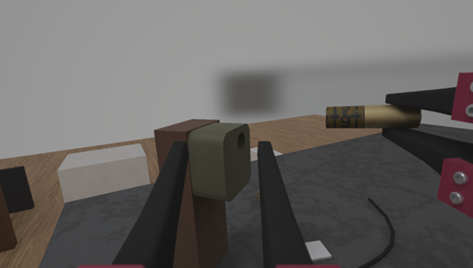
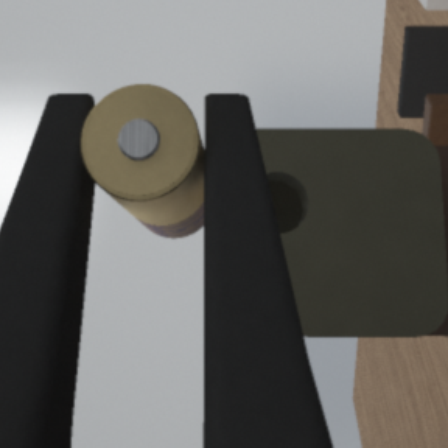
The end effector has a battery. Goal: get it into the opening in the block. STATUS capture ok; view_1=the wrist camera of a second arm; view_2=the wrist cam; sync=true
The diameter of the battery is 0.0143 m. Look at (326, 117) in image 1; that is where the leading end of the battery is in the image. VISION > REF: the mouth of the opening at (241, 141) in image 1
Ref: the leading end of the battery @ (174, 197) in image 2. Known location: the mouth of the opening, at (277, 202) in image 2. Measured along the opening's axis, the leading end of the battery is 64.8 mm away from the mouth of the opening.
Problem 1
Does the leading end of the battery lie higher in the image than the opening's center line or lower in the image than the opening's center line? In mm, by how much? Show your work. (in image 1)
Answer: Tip at (326, 117), opening at (241, 141)
Gap along the axis ≈ 64.8 mm
Pushed straight in, it lands at (237, 115)
Its miss has a component of 25.7 px toward the top of the picture
Scale that way ≈ 1.26 px/mm
Offset = 25.7 / 1.26 = 20.4 mm
Answer: Higher, 20.4 mm
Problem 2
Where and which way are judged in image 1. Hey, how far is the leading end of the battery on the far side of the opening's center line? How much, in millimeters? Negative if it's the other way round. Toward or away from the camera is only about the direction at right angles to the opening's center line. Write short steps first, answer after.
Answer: Tip at (326, 117), opening at (241, 141)
Gap along the axis ≈ 64.8 mm
Pushed straight in, it lands at (237, 115)
Its miss has a component of 5.6 px to the near side
Scale that way ≈ 0.51 px/mm
Offset = 5.6 / 0.51 = 11.0 mm
Answer: -11.0
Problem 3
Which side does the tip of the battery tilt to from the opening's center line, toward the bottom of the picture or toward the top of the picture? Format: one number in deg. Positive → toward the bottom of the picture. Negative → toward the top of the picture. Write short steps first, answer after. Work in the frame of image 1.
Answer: Tip at (326, 117)
50 mm back along its center line: (418, 116)
If it were straight, that would be at (418, 119)
The difference has a component of 3.4 px toward the top of the picture
At about 1.74 px/mm, that's 3.4 / 1.74 = 2.0 mm
Its rear end leans asin(2.0 / 50) = 2° that way, so its tip points toward the bottom of the picture
Answer: 2
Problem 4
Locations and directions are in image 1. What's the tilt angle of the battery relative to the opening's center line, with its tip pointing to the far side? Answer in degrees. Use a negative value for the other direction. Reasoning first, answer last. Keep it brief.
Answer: If it were straight, the battery would be seen about 86° from end-on
It's seen about 87° from end-on
Its rear end leans 87 - 86 = 1° to the far side, so its tip points to the near side
Answer: -1
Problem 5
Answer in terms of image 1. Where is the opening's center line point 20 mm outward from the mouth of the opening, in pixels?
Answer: (264, 143)
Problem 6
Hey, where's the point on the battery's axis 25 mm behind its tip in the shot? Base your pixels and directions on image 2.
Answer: (160, 174)
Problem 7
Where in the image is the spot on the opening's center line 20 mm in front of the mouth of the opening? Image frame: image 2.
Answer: (283, 192)
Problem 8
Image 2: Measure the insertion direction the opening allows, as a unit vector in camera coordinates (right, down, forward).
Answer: [0.01, 0.25, 0.97]
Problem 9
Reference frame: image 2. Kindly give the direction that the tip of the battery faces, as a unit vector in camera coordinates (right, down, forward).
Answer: [0.05, 0.27, 0.96]
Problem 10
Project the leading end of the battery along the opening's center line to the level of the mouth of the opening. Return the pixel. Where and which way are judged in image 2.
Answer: (187, 227)
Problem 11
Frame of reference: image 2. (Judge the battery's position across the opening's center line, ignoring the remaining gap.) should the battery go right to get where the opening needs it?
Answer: yes
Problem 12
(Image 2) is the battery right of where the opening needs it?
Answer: no
